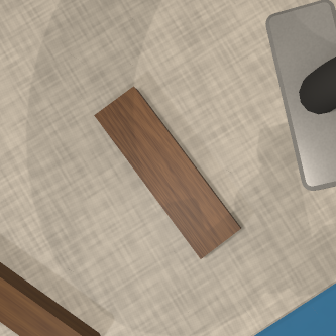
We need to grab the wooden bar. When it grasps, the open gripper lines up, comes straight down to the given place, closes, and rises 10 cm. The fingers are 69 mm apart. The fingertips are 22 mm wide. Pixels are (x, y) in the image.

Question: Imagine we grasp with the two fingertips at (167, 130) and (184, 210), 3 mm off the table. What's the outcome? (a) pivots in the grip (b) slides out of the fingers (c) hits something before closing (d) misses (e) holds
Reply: c
